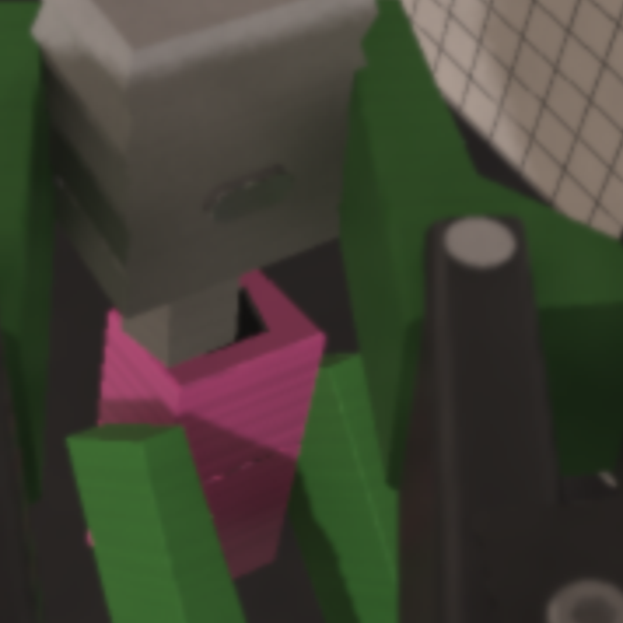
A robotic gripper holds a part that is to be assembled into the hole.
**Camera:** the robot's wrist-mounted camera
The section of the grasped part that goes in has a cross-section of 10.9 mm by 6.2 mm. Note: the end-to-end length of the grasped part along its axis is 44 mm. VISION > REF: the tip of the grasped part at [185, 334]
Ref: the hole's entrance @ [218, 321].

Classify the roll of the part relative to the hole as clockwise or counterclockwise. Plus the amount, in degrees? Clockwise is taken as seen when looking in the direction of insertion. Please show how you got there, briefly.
Across its tip, its midline runs from [138, 352] to [230, 316]
Matched to the hole, that would run from [140, 354] to [229, 314]
So it's rolled about 3° clockwise
=> 3 deg clockwise

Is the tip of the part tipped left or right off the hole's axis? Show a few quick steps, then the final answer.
Tip at [185, 334]
30 mm back along its center line: [196, 96]
If it were straight, that would be at [224, 72]
The difference has a component of 23.4 px left
At about 11.97 px/mm, that's 23.4 / 11.97 = 2.0 mm
Its tail end leans asin(2.0 / 30) = 4° that way, so its tip points right
=> right

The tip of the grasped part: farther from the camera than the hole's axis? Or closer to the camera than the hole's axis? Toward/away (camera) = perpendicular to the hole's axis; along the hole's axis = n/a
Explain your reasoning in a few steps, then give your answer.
Tip at [185, 334], hole at [218, 321]
Gap along the axis ≈ 11.7 mm
Pushed straight in, it lands at [173, 417]
Its miss has a component of 101.4 px closer to the camera
Scale that way ≈ 6.39 px/mm
Offset = 101.4 / 6.39 = 15.9 mm
=> closer

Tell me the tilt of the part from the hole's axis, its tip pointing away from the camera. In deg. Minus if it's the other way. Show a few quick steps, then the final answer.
Tip at [185, 334]
30 mm back along its center line: [196, 96]
If it were straight, that would be at [224, 72]
The difference has a component of 25.2 px closer to the camera
At about 6.31 px/mm, that's 25.2 / 6.31 = 4.0 mm
Its tail end leans asin(4.0 / 30) = 8° that way, so its tip points farther from the camera
=> +8
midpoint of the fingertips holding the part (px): [191, 87]
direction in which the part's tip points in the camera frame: [-0.09, 0.83, 0.55]
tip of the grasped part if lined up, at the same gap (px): [231, 240]
